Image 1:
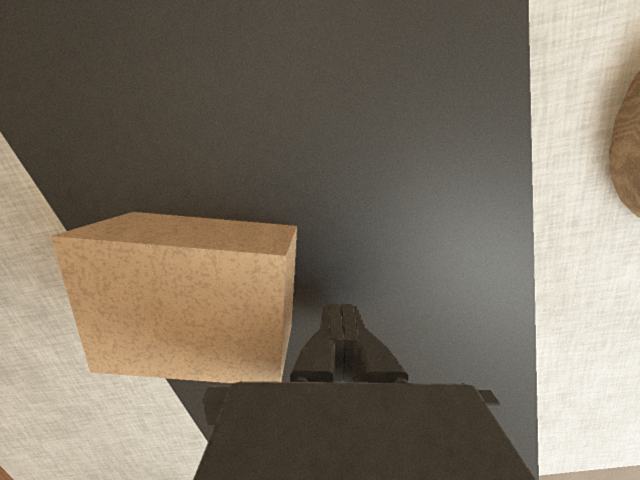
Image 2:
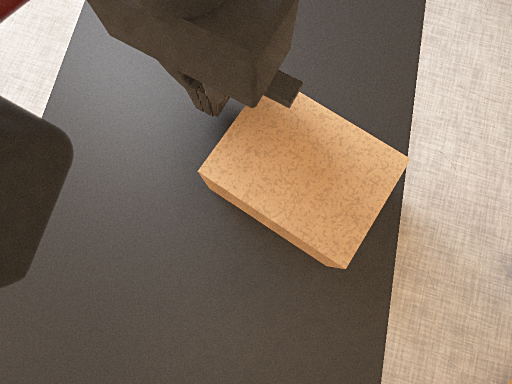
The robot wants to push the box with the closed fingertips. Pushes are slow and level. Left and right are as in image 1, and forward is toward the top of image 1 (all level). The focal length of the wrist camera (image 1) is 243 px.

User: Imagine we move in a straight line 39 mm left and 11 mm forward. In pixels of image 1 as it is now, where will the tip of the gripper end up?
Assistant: (269, 304)

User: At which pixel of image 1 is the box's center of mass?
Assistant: (201, 293)

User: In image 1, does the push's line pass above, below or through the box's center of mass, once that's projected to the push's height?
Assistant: Through it

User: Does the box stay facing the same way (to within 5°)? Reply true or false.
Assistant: true
